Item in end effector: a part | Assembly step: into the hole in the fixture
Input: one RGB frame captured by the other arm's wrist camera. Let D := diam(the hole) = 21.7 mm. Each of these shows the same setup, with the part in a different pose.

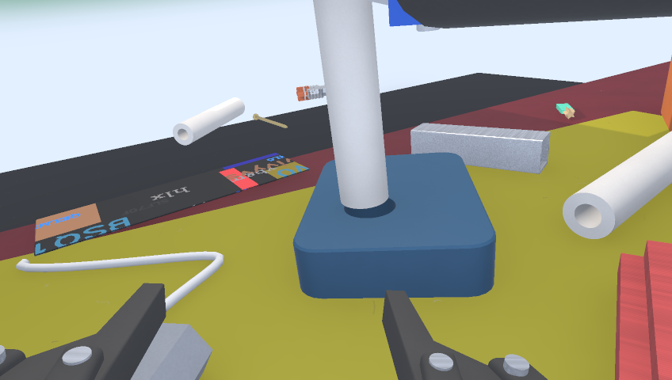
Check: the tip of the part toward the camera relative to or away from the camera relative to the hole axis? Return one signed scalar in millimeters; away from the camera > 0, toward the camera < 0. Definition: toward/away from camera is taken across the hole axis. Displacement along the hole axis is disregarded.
1.6
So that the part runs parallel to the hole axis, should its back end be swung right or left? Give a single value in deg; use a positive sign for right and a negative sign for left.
1
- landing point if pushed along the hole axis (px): (365, 205)

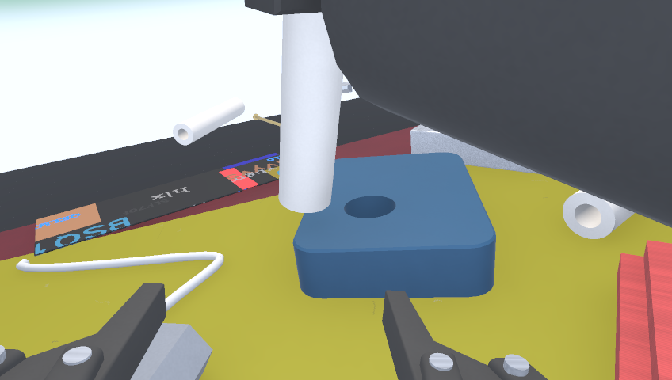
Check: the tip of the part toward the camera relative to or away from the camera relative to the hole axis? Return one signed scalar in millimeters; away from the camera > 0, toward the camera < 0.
-10.4
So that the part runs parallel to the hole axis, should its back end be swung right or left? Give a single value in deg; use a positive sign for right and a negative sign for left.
-11
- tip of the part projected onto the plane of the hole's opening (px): (308, 224)

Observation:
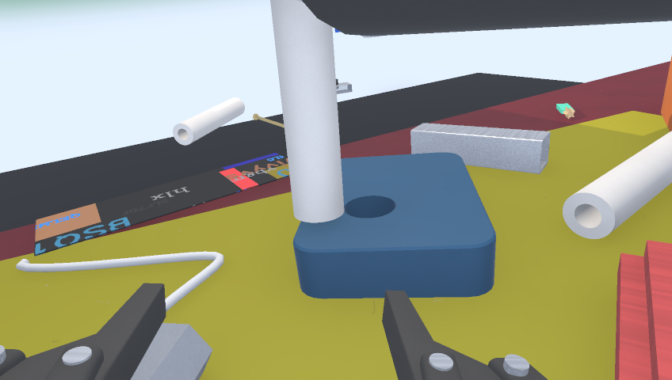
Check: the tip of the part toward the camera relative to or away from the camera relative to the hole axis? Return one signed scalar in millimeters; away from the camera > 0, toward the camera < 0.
-7.9
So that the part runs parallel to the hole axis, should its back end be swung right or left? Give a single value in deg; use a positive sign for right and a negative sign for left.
-2
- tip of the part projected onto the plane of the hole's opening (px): (320, 220)

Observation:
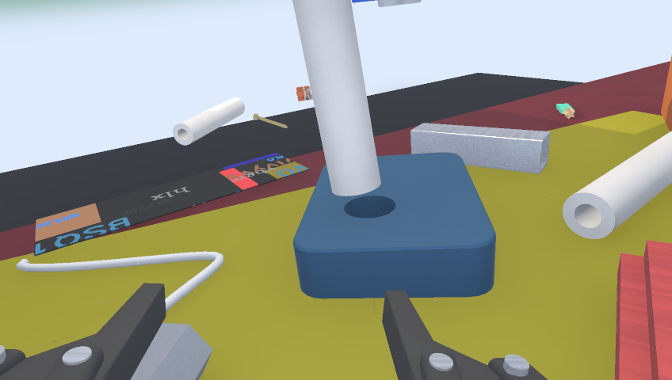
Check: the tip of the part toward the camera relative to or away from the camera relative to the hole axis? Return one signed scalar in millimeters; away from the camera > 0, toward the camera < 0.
-1.9
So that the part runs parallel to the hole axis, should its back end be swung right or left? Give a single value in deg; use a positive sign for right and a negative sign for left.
5
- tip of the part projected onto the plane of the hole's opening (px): (358, 209)
